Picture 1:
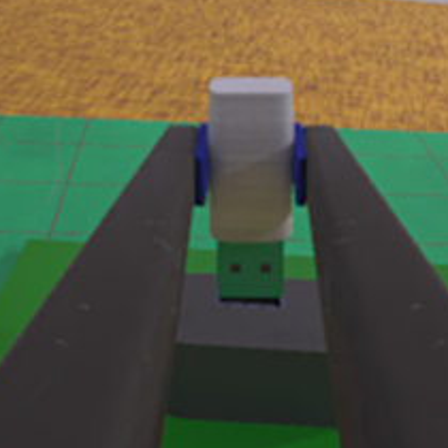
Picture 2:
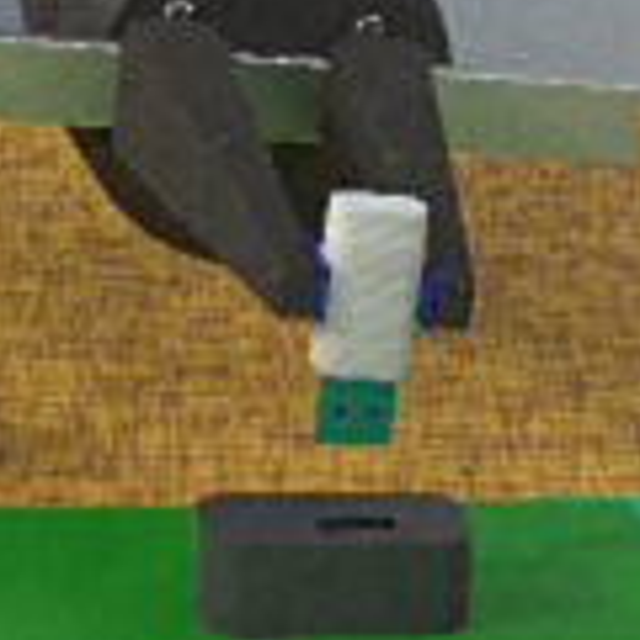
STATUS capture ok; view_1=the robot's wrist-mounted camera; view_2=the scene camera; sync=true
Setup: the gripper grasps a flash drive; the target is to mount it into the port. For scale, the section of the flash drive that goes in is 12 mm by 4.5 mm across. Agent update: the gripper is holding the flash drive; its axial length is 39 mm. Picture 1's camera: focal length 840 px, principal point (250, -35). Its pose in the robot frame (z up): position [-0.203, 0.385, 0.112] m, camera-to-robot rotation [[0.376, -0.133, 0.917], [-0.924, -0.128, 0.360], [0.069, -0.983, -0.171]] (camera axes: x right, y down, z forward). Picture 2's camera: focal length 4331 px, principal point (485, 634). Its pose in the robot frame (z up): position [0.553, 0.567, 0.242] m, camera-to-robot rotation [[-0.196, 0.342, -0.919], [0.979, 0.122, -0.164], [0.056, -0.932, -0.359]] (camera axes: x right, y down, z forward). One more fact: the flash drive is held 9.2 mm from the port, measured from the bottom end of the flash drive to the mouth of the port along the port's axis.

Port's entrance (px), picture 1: (250, 298)
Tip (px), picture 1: (250, 291)
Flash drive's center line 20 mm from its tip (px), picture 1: (250, 187)
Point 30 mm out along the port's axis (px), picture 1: (260, 155)
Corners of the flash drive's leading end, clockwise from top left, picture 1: (218, 284), (283, 284), (284, 298), (217, 298)
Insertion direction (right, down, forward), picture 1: [-0.07, 0.98, 0.17]
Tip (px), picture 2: (349, 441)
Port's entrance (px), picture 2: (357, 524)
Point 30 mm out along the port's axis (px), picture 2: (366, 339)
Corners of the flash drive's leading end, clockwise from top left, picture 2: (309, 434), (385, 439), (390, 448), (314, 444)
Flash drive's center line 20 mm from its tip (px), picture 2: (364, 320)
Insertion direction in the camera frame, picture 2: [-0.06, 0.93, 0.36]
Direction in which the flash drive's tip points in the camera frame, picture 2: [-0.13, 0.92, 0.36]
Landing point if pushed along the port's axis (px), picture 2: (347, 497)
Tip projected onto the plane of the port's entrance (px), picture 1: (247, 337)

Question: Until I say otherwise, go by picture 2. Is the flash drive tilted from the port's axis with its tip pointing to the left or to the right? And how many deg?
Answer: 4.1° left

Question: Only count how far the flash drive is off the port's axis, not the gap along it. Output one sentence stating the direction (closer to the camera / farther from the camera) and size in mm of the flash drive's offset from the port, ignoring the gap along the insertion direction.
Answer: The flash drive is 12.7 mm farther from the camera.

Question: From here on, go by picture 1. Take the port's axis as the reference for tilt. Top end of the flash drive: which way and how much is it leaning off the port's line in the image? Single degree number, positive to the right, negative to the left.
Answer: -4.0°
